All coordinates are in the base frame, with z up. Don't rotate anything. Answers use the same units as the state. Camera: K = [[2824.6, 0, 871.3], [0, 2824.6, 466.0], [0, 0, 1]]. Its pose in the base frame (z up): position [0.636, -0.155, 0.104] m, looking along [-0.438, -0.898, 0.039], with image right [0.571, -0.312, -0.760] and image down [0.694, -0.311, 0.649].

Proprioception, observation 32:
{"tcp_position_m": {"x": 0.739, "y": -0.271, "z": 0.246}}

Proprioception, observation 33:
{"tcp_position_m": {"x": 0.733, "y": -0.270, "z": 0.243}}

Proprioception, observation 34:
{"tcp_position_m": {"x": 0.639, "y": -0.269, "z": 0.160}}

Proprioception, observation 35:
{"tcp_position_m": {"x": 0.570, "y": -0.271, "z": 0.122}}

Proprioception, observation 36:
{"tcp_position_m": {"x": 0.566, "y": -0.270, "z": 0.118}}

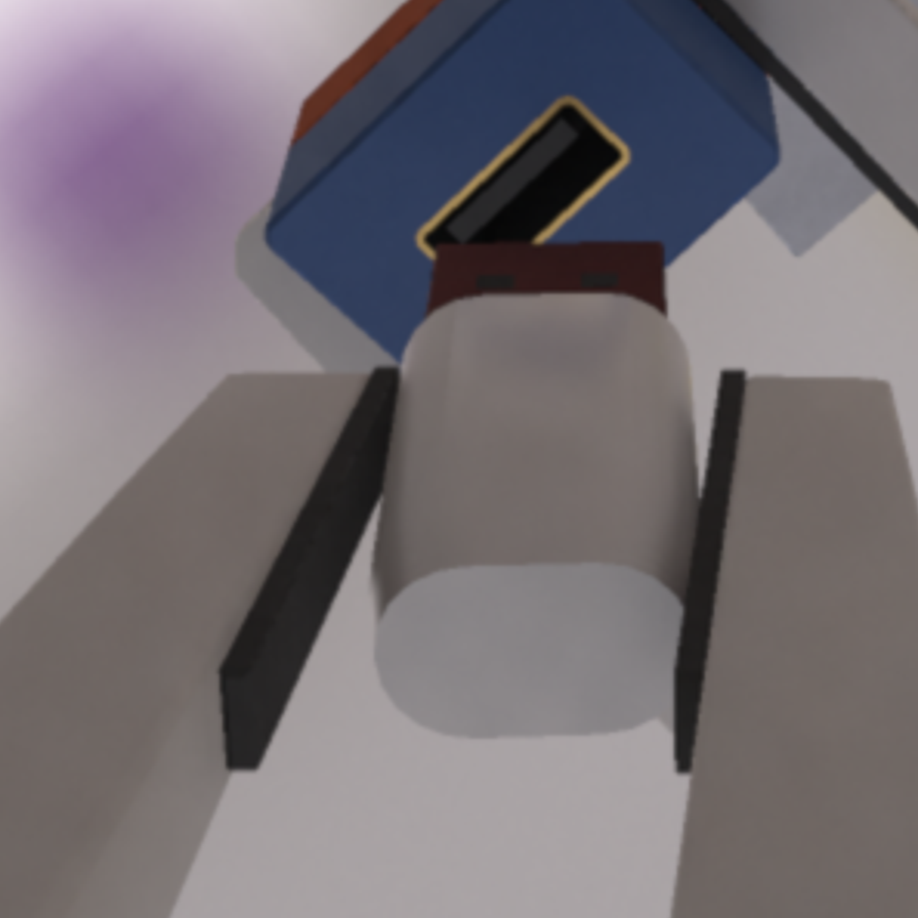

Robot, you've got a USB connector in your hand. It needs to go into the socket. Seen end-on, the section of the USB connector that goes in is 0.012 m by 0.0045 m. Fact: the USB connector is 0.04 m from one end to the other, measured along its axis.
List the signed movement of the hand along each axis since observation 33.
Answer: {"x": -0.167, "y": 0.000, "z": -0.125}

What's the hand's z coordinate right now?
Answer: 0.118 m

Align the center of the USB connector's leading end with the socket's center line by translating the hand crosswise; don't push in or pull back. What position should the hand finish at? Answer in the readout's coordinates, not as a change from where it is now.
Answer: {"x": 0.566, "y": -0.270, "z": 0.120}

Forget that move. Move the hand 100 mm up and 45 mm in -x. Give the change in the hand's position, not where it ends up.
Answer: {"x": -0.045, "y": 0.000, "z": 0.100}
